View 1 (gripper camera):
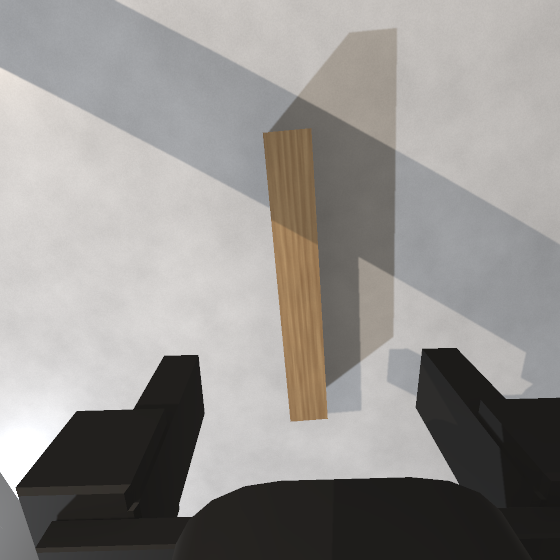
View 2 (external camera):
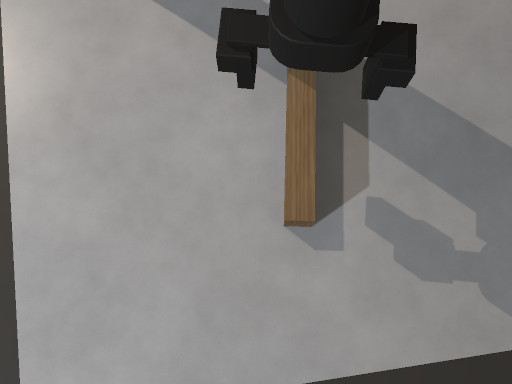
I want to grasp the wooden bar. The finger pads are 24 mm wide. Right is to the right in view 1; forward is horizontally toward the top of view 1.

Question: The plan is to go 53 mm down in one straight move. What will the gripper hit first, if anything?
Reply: Nothing
